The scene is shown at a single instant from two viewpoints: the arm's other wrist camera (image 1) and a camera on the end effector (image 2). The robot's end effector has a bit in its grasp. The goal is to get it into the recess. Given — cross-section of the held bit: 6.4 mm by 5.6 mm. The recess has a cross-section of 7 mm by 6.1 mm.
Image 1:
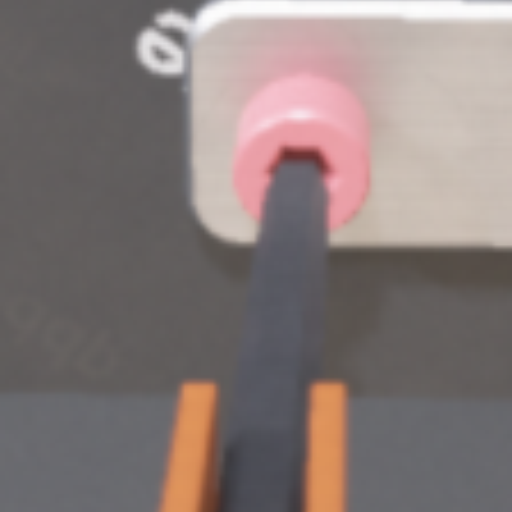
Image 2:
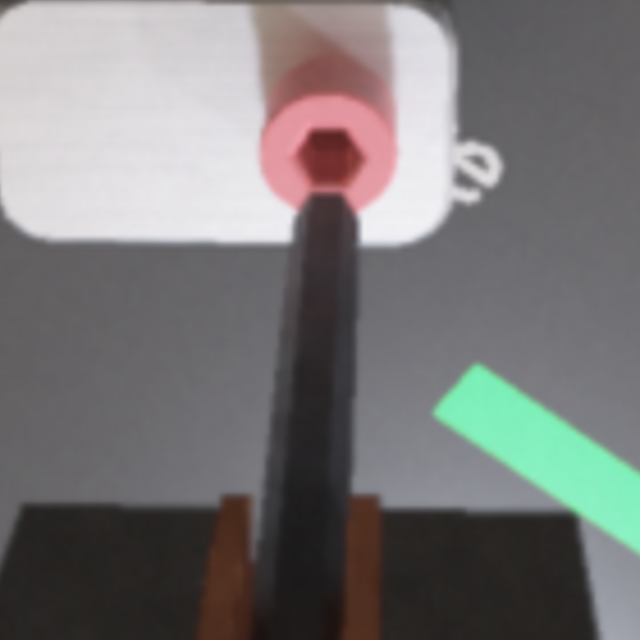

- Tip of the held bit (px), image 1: [297, 188]
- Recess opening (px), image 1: [301, 177]
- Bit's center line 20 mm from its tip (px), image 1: [286, 296]
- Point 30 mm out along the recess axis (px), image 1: [287, 362]
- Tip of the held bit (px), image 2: [326, 215]
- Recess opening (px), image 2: [328, 157]
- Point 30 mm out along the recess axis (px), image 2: [312, 328]
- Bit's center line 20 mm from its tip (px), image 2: [317, 349]
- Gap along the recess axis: 7 mm
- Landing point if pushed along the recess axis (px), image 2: [329, 181]
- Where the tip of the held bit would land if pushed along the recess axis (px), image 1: [300, 153]
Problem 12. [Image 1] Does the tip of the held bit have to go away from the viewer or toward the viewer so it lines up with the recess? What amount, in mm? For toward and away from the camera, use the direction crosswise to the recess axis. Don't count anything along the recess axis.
3 mm away
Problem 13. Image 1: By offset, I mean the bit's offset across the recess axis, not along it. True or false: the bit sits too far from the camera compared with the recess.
False
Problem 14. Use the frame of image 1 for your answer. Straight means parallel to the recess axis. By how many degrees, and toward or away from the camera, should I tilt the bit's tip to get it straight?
4 degrees, toward the camera.
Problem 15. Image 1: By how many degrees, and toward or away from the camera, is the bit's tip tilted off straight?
4 degrees, away from the camera.
